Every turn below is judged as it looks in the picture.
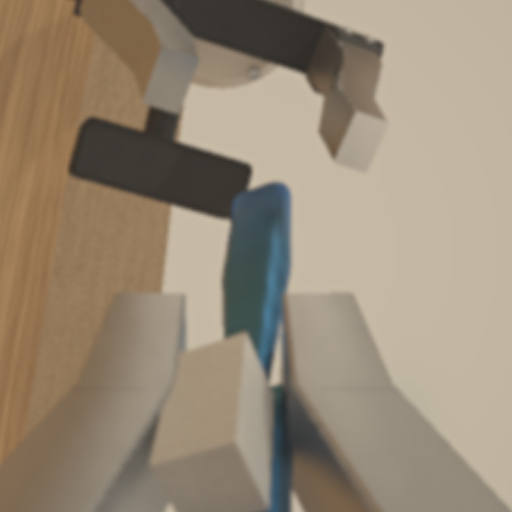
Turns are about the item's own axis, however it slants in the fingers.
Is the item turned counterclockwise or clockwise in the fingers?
counterclockwise
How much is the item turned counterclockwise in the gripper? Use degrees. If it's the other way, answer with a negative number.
22
